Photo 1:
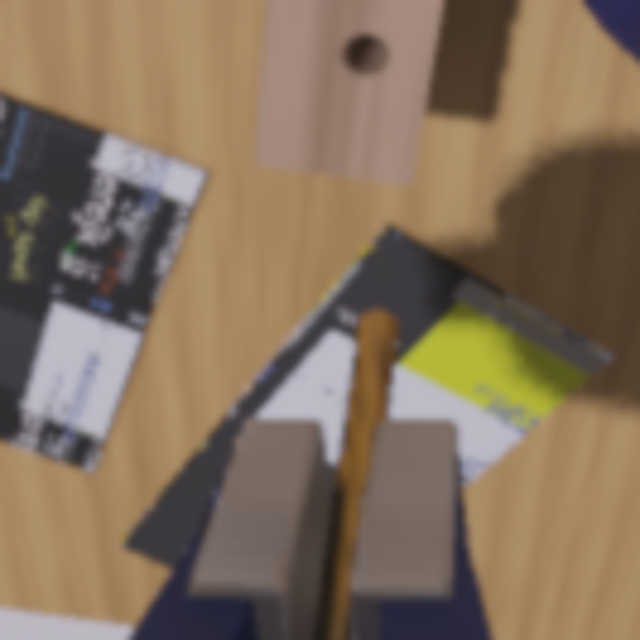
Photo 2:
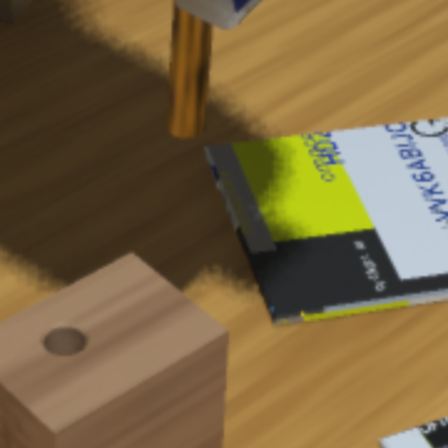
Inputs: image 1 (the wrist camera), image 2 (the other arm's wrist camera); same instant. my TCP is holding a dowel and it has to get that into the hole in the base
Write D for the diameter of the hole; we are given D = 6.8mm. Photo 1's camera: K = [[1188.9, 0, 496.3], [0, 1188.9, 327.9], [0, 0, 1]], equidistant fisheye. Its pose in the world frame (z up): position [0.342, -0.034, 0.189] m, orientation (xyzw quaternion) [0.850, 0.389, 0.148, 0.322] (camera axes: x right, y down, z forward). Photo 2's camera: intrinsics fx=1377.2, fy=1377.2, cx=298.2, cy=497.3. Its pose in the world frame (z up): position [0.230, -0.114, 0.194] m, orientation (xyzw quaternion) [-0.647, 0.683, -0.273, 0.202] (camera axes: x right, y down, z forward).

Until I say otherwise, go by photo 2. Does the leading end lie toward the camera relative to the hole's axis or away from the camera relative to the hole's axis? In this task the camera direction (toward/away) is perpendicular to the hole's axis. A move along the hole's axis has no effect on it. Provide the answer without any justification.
away
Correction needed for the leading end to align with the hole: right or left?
left
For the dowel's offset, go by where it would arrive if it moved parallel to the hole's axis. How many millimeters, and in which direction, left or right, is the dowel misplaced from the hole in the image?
20 mm, right
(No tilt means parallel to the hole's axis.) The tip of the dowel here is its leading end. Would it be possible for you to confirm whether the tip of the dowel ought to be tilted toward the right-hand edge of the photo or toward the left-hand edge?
It ought to be tilted toward the right-hand edge.
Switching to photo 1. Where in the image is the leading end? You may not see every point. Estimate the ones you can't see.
(379, 323)
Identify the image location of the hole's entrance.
(366, 56)
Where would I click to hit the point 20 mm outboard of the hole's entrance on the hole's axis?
(353, 129)
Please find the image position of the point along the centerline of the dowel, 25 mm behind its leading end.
(361, 454)
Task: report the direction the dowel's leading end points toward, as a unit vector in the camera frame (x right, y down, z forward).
[0.02, -0.70, 0.72]
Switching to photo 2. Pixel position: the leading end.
(185, 130)
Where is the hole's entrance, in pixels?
(64, 338)
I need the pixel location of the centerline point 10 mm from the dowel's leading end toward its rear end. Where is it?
(189, 75)
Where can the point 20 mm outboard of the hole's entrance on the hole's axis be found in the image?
(57, 242)
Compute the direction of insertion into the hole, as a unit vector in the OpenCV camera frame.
[-0.08, 0.63, 0.77]
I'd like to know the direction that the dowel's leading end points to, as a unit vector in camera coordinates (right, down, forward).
[-0.12, 0.65, 0.75]
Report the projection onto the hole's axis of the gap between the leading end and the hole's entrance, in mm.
22
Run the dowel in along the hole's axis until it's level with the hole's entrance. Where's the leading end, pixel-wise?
(183, 236)
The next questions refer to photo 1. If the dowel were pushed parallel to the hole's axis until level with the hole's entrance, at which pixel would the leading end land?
(389, 233)
